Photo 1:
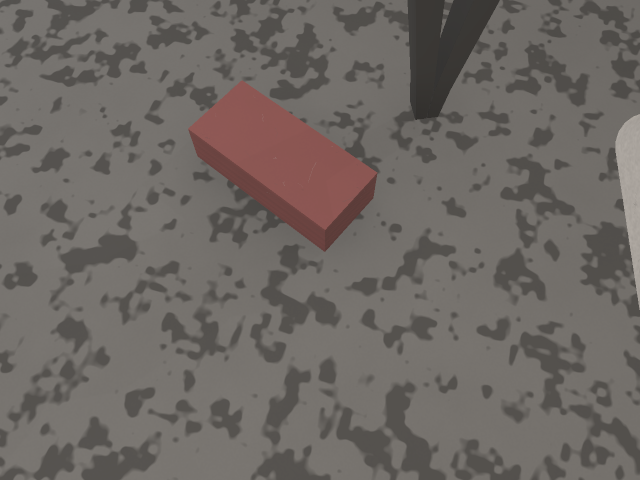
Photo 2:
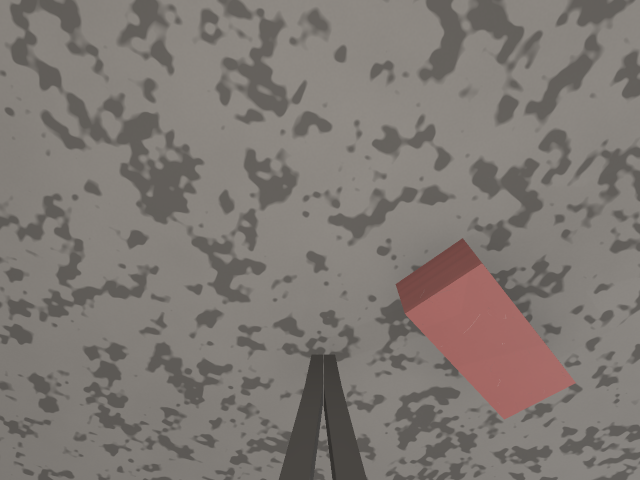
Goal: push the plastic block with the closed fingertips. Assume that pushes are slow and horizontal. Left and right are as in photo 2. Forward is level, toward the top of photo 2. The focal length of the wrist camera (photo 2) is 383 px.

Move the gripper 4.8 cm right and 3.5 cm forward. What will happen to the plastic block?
It slides, and turns clockwise by about 30° (seen from above).
